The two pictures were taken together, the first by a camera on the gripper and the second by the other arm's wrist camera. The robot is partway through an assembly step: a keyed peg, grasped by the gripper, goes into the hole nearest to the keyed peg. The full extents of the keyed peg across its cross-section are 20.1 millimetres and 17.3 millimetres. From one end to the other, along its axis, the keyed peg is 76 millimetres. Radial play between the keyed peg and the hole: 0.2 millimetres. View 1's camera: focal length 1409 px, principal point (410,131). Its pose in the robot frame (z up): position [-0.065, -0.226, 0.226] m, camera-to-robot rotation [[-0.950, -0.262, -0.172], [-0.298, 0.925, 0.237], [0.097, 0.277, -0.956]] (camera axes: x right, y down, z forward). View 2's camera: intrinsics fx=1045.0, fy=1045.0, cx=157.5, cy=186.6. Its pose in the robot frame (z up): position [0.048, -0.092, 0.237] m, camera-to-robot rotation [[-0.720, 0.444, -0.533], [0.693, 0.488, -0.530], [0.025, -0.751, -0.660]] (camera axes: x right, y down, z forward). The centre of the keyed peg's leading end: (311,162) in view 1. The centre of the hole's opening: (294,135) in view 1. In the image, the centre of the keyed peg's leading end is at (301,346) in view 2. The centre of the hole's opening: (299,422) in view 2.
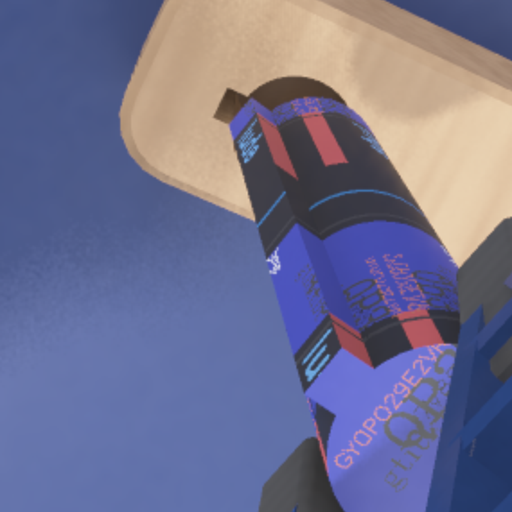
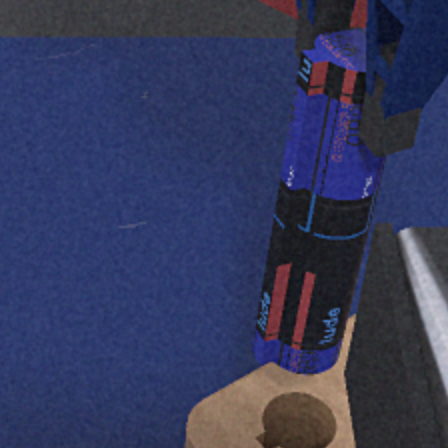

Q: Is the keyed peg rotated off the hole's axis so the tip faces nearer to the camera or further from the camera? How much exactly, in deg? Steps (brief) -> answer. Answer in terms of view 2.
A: If it were straight, the keyed peg would be seen about 41° from end-on
It's seen about 47° from end-on
Its rear end leans 47 - 41 = 6° further from the camera, so its tip points nearer to the camera
Answer: 6° nearer
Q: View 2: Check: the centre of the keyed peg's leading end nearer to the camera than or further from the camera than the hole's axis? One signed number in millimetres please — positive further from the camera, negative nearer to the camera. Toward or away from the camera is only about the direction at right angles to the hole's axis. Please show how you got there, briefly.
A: View 2: tip at (301,346), hole at (299,422)
View 1: tip at (311,162), hole at (294,135)
Let g be the gap along the axis, d the offset away from view 2's camera, and s the offset to the right in view 2
s ≈ -2.7 mm
In view 2 it looks 16.4 mm out along the axis: 0.6 g + 0.8 d + 0.01 s = 16.4
In view 1 it looks 1.9 mm across the axis (right is positive): 0.98 d + 0.21 s = 1.9
Solving: g = 24.0 mm, d = 2.5 mm
Answer: 2.5
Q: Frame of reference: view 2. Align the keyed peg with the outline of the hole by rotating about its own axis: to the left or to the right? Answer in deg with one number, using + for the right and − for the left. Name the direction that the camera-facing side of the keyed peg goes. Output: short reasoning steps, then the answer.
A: Across its tip, its midline runs from (261,356) to (339,336)
Matched to the hole, that would run from (267,363) to (333,330)
So it's rolled about 13° to the left
Answer: 13
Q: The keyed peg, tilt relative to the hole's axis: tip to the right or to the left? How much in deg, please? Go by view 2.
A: 1° left
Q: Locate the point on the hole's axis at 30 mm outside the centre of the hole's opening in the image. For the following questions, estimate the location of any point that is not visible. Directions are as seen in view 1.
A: (298,203)
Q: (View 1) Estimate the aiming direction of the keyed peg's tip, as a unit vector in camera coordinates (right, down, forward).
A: [-0.19, -0.27, 0.94]
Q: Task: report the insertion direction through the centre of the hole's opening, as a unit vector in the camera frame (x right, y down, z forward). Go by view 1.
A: [-0.10, -0.28, 0.96]
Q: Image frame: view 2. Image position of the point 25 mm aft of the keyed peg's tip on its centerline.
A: (318,261)
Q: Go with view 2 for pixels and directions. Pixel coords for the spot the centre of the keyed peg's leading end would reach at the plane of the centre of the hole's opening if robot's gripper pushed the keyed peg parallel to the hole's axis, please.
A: (289,411)
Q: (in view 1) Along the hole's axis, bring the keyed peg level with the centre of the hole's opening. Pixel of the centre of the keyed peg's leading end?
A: (306,113)
